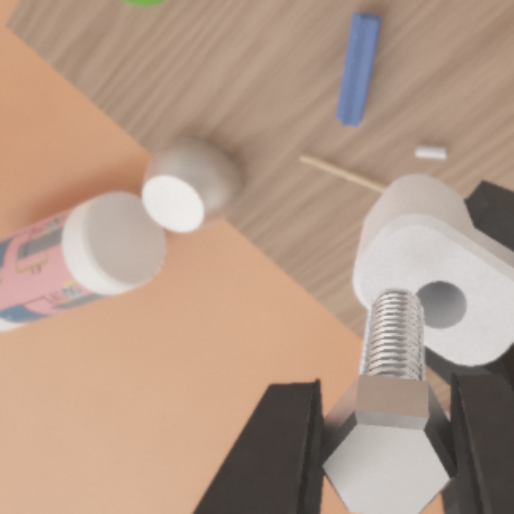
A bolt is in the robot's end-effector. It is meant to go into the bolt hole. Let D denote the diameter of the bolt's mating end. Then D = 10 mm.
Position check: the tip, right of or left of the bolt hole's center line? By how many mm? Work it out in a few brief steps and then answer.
Tip at [396, 310], bolt hole at [439, 305]
Gap along the axis ≈ 9.3 mm
Pushed straight in, it lands at [398, 283]
Its miss has a component of 41.4 px left
Scale that way ≈ 5.06 px/mm
Offset = 41.4 / 5.06 = 8.2 mm
Answer: Left, 8.2 mm
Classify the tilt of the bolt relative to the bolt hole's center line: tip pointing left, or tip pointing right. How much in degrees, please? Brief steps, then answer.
Tip at [396, 310]
30 mm back along its center line: [387, 441]
If it were straight, that would be at [387, 441]
The difference has a component of 0.0 px left
At about 7.66 px/mm, that's 0.0 / 7.66 = 0.0 mm
Its rear end leans asin(0.0 / 30) = 0° that way
Answer: 0 degrees
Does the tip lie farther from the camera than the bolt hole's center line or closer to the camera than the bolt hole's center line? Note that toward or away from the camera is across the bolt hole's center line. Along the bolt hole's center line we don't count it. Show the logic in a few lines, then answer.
Tip at [396, 310], bolt hole at [439, 305]
Gap along the axis ≈ 9.3 mm
Pushed straight in, it lands at [398, 283]
Its miss has a component of 21.5 px closer to the camera
Scale that way ≈ 4.48 px/mm
Offset = 21.5 / 4.48 = 4.8 mm
Answer: Closer
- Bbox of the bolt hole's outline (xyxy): [412, 280, 467, 329]
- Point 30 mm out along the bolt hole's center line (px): [447, 419]
